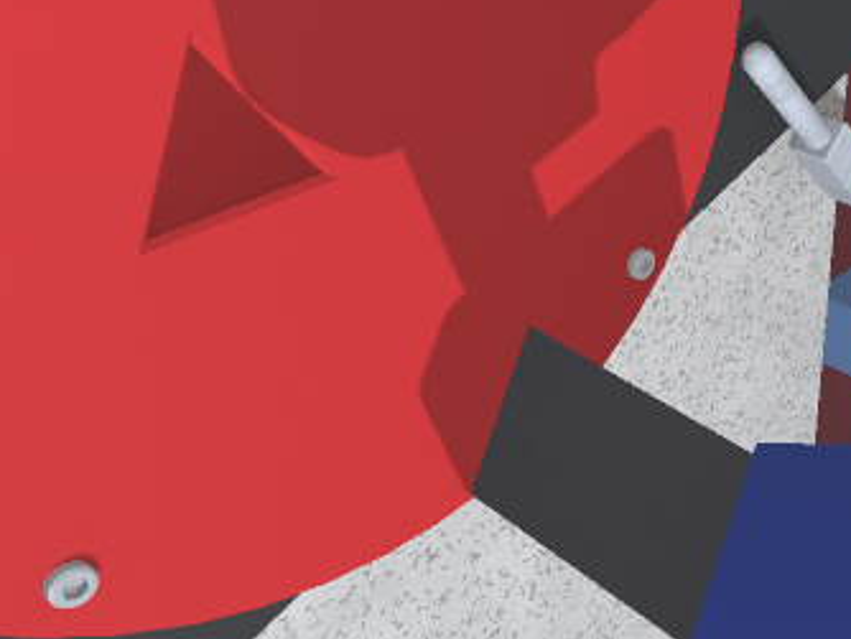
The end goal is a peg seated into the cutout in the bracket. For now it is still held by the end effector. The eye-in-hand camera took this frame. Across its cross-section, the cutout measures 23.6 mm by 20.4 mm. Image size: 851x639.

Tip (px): (536, 410)
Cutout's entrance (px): (229, 156)
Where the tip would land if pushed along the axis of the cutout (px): (336, 293)
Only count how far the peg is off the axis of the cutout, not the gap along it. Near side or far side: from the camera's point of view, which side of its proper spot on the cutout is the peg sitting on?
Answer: Far side
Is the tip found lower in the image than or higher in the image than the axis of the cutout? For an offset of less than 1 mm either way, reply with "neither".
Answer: Lower
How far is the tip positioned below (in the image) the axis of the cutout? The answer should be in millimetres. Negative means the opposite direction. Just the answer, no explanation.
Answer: 9
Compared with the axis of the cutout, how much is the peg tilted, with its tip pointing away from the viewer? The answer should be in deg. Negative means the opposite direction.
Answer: -1
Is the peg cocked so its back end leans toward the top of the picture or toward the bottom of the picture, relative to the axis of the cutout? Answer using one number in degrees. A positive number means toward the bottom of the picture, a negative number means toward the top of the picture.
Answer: 2
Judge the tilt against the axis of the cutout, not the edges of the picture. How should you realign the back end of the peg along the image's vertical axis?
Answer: Tilt it up
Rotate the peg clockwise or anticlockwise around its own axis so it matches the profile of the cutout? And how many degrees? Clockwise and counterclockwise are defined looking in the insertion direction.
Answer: 1° anticlockwise
